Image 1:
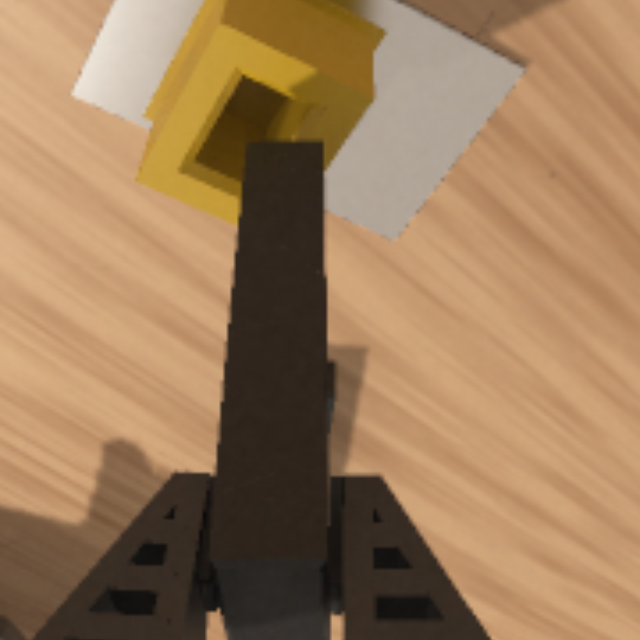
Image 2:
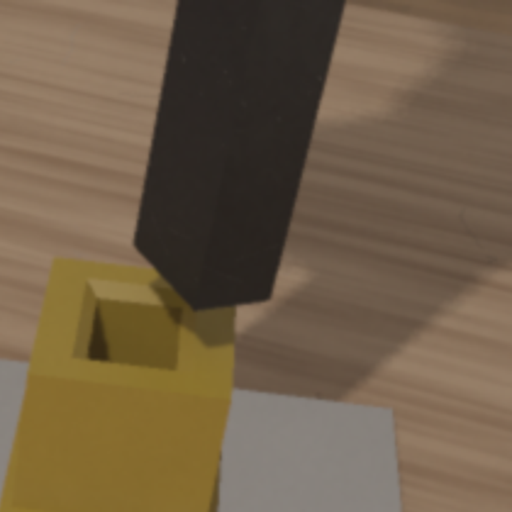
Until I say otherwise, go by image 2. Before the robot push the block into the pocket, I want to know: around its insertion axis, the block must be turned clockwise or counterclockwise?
Clockwise

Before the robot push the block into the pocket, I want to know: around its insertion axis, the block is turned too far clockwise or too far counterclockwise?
Too far counterclockwise

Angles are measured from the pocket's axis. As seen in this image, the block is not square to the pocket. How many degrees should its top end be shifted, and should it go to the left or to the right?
2 degrees, to the left

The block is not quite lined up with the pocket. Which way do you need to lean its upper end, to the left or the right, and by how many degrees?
To the left, 2°

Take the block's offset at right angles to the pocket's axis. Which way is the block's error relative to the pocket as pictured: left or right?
Right

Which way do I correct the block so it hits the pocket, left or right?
left

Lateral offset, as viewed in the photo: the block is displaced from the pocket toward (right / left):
Right
